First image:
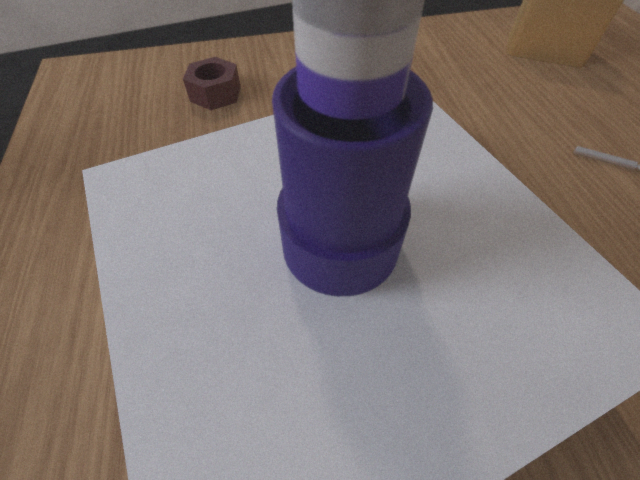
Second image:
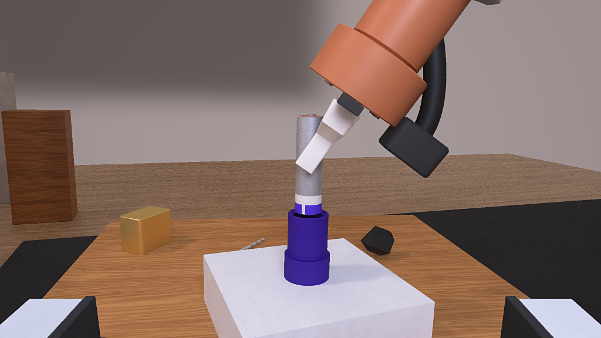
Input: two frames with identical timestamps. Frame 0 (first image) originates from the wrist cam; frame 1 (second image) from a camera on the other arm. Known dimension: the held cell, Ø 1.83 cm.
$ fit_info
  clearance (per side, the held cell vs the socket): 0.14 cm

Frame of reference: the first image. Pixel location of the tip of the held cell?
(351, 87)
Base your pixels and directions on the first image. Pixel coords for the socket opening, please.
(352, 94)
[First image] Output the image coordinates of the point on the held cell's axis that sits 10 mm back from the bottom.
(355, 25)
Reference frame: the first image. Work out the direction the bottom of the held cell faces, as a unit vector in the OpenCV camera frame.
[0.01, 0.57, 0.82]
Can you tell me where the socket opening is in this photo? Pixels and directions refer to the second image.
(308, 212)
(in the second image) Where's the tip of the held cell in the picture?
(308, 211)
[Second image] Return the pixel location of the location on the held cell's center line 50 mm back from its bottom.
(310, 138)
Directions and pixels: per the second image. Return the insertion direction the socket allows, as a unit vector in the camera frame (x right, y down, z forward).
[-0.03, 0.98, 0.18]
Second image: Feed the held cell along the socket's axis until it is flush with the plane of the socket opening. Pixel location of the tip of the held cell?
(307, 212)
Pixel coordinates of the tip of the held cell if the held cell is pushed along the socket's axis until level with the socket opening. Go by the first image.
(350, 93)
